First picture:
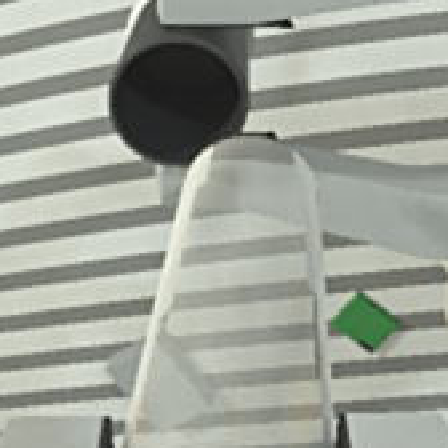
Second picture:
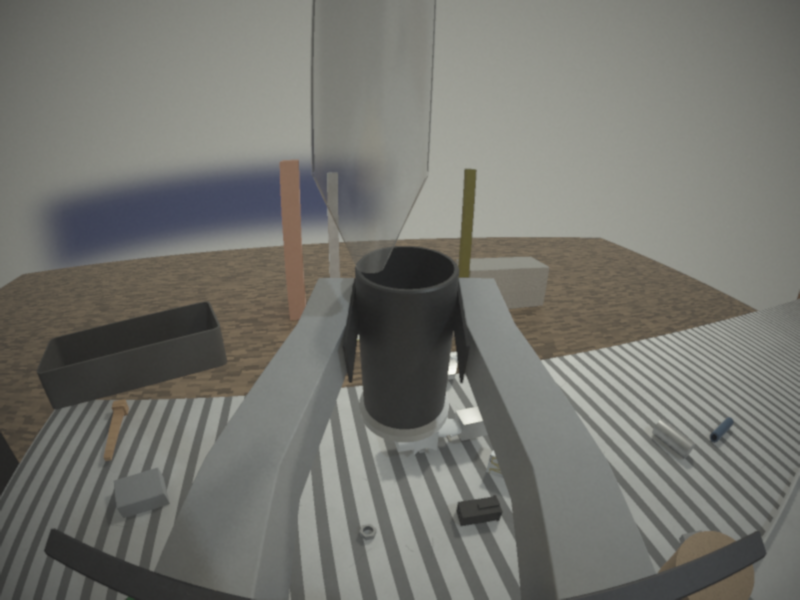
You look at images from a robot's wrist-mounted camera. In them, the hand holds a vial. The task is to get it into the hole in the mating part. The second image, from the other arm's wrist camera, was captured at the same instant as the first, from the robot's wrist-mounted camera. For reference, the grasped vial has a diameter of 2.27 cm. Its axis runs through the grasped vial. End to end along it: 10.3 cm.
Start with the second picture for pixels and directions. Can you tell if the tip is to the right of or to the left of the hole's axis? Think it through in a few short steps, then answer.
Tip at [370, 267], hole at [407, 265]
Gap along the axis ≈ 6.6 mm
Pushed straight in, it lands at [371, 294]
Its miss has a component of 35.9 px left
Scale that way ≈ 4.23 px/mm
Offset = 35.9 / 4.23 = 8.5 mm
Answer: left

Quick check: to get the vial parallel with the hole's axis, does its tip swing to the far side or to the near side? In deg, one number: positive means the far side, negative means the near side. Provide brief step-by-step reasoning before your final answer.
Tip at [370, 267]
50 mm back along its center line: [373, 20]
If it were straight, that would be at [367, 18]
The difference has a component of 1.8 px to the far side
At about 1.0 px/mm, that's 1.8 / 1.0 = 1.8 mm
Its tail end leans asin(1.8 / 50) = 2° that way, so its tip points to the near side
Answer: +2

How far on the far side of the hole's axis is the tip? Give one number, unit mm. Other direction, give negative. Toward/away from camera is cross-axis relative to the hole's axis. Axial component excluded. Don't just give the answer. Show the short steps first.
The second picture: tip at [370, 267], hole at [407, 265]
The first picture: tip at [253, 157], hole at [177, 103]
Let g be the gap along the axis, d the offset away from the second picture's camera, and s the offset to the right in the second picture
s ≈ -8.5 mm
In the second picture it looks -0.5 mm out along the axis: 0.9 g + 0.44 d + 0.02 s = -0.5
In the first picture it looks 15.5 mm across the axis (right is positive): -0.98 d - 0.2 s = 15.5
Solving: g = 6.5 mm, d = -14.1 mm
Answer: -14.1

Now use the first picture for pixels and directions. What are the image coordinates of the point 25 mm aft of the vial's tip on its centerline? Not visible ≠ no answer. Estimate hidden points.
[249, 210]

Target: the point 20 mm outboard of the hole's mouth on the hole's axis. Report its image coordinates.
[170, 140]

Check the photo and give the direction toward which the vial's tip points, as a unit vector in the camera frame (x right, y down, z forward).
[0.07, -0.60, 0.80]

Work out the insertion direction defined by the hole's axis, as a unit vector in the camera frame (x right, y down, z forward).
[0.03, -0.61, 0.79]

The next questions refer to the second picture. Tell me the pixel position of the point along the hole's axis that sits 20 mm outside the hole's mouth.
[408, 188]

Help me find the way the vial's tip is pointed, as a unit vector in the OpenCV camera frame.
[-0.03, 0.87, 0.48]

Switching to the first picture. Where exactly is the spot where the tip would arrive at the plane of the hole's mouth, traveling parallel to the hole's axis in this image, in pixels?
[253, 145]

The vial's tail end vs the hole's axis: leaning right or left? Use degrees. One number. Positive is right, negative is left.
-2

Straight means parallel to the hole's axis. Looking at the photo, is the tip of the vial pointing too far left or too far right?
It's pointing too far right.
